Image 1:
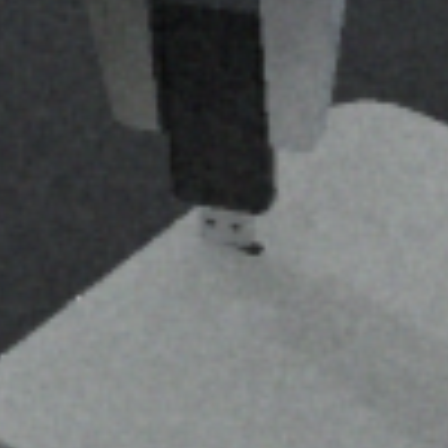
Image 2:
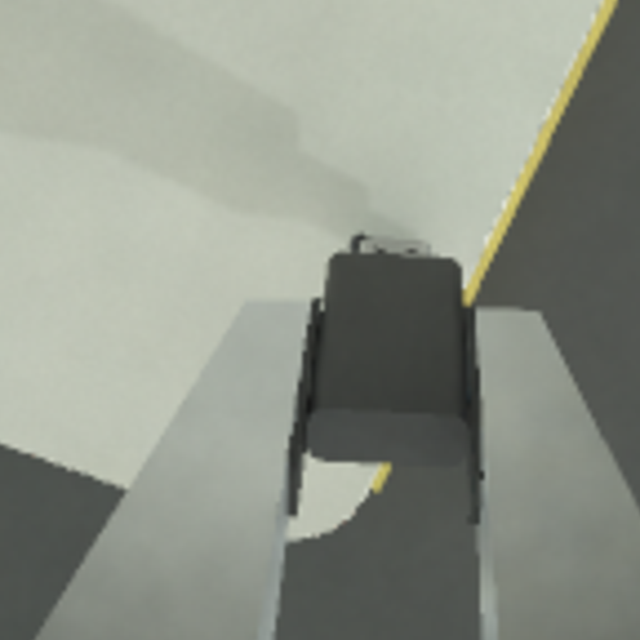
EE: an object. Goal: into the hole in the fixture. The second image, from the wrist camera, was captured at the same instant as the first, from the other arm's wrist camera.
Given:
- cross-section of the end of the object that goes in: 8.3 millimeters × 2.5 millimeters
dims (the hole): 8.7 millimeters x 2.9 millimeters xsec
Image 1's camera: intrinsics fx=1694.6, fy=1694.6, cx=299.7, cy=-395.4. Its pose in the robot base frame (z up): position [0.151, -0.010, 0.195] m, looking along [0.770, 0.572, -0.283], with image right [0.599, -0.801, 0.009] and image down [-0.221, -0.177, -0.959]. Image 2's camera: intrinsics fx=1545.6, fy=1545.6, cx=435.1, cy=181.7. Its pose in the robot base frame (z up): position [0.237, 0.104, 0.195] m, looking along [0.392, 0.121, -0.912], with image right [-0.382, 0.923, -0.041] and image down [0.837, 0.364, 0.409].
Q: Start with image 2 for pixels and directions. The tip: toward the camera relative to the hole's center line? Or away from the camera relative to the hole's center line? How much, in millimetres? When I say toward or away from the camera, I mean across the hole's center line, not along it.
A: Toward, 2 mm
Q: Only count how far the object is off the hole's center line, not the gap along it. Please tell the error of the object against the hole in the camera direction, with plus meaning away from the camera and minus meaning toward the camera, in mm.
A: -2 mm
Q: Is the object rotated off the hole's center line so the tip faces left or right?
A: Left
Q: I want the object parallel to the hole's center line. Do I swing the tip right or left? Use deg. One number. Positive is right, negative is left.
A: +3
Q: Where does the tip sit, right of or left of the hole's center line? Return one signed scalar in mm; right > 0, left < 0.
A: +1
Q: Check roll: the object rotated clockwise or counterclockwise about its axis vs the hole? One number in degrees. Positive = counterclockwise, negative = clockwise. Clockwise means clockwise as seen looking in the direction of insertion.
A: +19
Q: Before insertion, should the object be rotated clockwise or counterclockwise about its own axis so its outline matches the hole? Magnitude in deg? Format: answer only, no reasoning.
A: Clockwise, 19 degrees
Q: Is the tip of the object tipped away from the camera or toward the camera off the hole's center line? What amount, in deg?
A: 0 degrees
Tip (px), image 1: [227, 238]
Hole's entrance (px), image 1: [238, 241]
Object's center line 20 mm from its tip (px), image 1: [220, 118]
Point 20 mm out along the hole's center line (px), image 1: [238, 122]
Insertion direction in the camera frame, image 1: [-0.01, 0.96, 0.28]
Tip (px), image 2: [395, 247]
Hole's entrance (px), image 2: [384, 253]
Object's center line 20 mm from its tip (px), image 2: [391, 334]
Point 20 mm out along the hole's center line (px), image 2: [371, 340]
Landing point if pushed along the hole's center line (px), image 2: [396, 243]
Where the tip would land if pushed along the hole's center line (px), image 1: [227, 245]
